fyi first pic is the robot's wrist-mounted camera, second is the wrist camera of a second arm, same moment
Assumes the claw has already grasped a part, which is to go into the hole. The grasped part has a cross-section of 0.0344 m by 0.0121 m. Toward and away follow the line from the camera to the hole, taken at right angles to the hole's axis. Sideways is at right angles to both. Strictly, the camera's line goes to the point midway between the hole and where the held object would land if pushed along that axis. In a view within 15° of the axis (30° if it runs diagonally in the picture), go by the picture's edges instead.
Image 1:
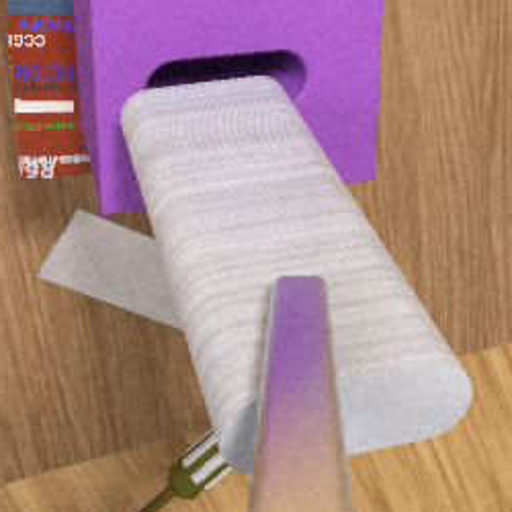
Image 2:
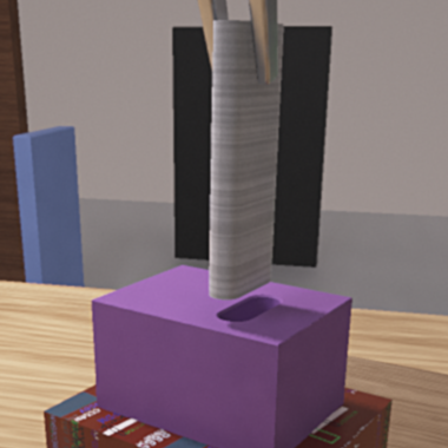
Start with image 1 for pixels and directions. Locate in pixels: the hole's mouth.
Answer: [228, 85]

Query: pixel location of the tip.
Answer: [204, 109]

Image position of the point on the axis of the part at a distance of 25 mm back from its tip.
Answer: [232, 168]

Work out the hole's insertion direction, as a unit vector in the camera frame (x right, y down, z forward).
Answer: [-0.26, -0.34, 0.90]

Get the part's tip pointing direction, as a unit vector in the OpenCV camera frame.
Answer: [-0.27, -0.34, 0.90]

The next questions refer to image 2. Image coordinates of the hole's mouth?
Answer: [250, 307]

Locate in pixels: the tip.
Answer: [241, 287]

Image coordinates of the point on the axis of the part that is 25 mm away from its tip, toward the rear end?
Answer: [243, 221]

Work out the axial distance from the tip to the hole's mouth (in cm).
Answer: 1.01

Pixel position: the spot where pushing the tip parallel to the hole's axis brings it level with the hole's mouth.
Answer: [240, 312]

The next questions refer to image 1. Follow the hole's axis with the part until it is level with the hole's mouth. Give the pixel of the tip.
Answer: [194, 88]

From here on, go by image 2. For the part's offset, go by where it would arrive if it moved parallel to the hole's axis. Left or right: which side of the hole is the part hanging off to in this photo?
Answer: left

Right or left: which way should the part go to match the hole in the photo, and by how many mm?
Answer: Right, 3.8 mm

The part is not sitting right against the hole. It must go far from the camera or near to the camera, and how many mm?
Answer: Far from the camera, by 6.3 mm.

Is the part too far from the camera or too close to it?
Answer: Too close to the camera, by 6.3 mm.
